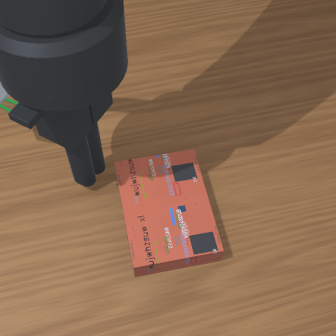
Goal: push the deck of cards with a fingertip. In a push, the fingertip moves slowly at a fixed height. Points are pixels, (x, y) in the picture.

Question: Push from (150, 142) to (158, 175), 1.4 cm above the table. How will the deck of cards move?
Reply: It slides along with almost no turn.

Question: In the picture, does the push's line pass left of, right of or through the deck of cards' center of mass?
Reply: Through it

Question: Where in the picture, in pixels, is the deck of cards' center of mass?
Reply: (165, 209)

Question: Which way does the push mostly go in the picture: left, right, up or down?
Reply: down
